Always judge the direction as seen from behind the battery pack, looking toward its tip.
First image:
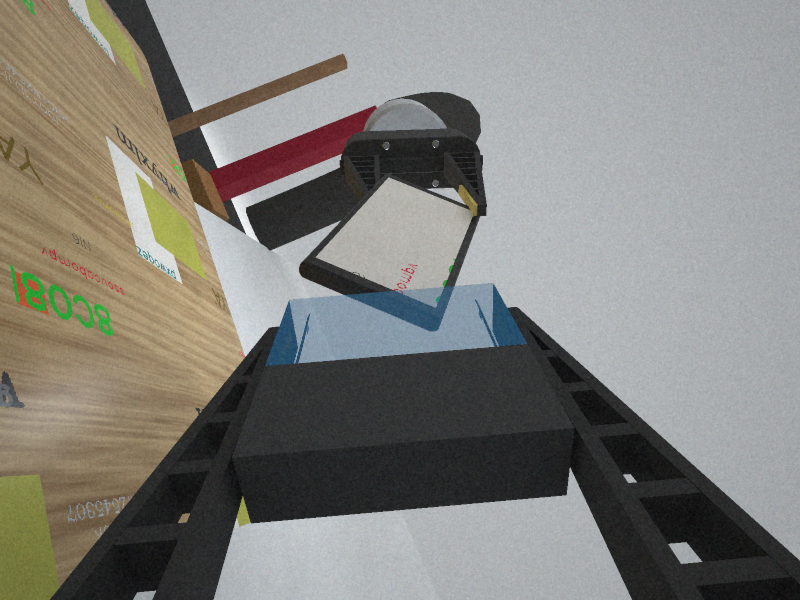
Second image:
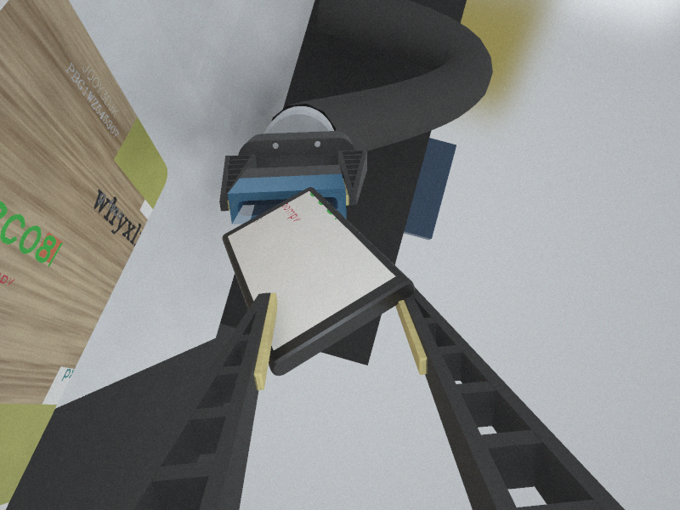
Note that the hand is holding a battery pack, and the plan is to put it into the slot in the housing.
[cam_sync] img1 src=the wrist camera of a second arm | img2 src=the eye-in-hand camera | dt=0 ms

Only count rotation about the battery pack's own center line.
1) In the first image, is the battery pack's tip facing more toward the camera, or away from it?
toward
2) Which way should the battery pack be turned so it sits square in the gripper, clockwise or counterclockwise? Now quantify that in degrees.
clockwise, 18 degrees
